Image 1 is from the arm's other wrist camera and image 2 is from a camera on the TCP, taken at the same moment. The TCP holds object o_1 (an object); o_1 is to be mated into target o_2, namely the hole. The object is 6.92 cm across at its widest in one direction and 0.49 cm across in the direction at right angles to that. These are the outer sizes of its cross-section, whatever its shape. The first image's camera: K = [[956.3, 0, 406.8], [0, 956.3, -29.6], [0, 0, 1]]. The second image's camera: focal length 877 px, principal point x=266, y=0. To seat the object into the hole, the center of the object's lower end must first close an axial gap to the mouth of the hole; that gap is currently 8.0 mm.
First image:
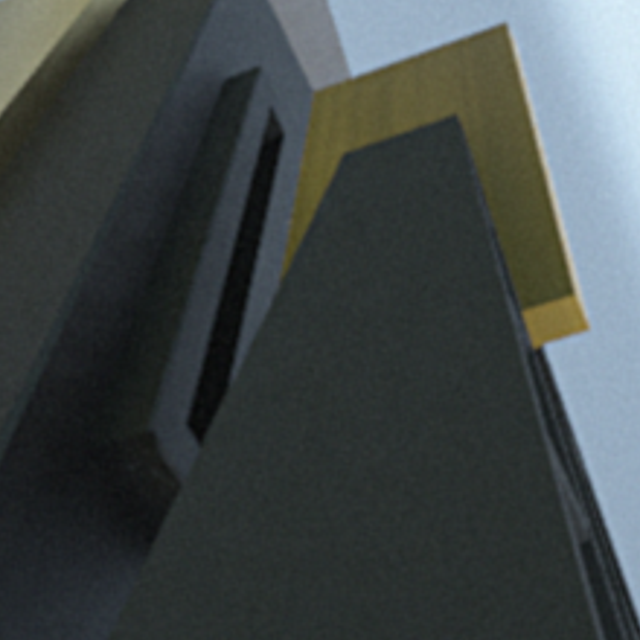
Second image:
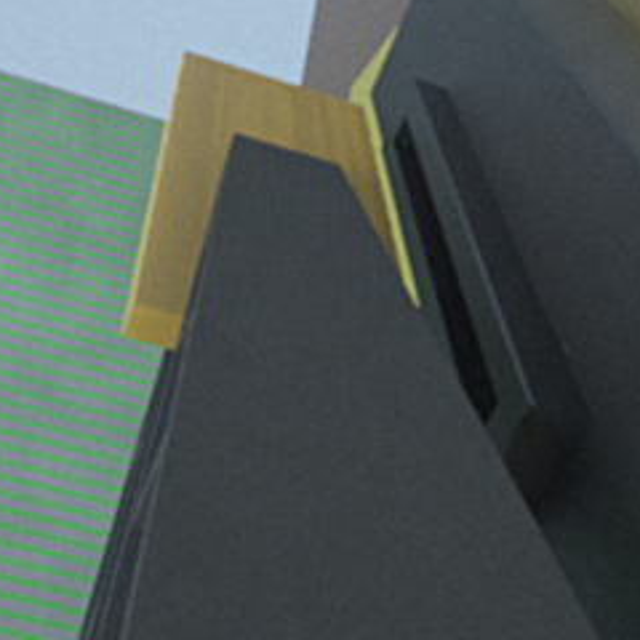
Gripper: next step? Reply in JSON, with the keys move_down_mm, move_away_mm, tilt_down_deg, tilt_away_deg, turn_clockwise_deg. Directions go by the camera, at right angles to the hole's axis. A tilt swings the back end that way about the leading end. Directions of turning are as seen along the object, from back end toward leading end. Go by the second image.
{"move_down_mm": -0.1, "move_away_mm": -0.6, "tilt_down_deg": 0, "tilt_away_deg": 0, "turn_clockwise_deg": 0}
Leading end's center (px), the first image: x=299, y=220
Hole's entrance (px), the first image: x=248, y=242
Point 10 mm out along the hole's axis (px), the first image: x=312, y=220
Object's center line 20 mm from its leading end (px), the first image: x=430, y=175
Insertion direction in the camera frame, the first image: [-0.93, 0.35, 0.13]
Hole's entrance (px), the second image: x=432, y=238
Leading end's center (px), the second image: x=383, y=224
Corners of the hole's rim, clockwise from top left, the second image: x=405, y=112, x=499, y=402, x=476, y=442, x=392, y=140
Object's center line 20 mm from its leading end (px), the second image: x=260, y=188
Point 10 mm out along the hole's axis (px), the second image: x=372, y=220
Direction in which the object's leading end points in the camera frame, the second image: [0.94, 0.31, 0.12]
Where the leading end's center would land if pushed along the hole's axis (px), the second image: x=431, y=238
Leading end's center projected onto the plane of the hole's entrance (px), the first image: x=247, y=238
